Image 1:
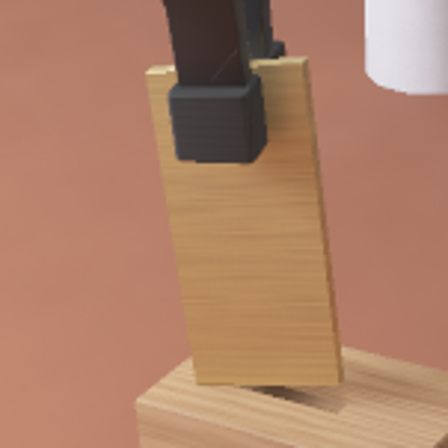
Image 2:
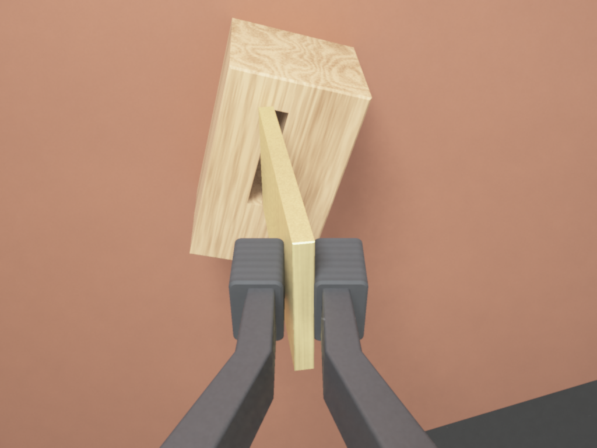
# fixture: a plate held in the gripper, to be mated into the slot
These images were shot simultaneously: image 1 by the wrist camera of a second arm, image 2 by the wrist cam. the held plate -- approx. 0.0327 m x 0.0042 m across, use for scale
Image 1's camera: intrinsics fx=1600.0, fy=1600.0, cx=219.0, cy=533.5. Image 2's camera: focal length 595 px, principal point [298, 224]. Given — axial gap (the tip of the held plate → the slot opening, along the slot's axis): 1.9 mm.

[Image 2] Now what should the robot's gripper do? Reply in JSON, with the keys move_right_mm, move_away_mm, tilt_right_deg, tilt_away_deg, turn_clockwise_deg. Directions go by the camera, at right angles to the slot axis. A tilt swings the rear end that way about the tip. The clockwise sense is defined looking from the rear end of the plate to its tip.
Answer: {"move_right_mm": -0.3, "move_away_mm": 1.5, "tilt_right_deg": -5, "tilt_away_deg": 6, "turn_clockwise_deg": 15}
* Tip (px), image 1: [269, 381]
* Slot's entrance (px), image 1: [276, 390]
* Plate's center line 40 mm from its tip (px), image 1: [244, 204]
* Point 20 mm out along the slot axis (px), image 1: [271, 308]
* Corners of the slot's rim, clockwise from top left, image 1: [206, 378], [218, 369], [348, 403], [337, 413]
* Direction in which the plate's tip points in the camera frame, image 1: [0.14, 0.87, 0.48]
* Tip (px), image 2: [267, 159]
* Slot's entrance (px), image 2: [266, 160]
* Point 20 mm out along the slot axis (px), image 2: [268, 199]
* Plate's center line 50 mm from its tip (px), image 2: [291, 257]
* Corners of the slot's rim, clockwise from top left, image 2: [272, 109], [288, 112], [261, 205], [247, 203]
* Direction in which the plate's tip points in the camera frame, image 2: [-0.15, -0.53, 0.84]
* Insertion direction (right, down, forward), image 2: [-0.07, -0.61, 0.79]
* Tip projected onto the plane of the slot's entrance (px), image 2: [267, 155]
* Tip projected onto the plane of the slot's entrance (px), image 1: [270, 389]
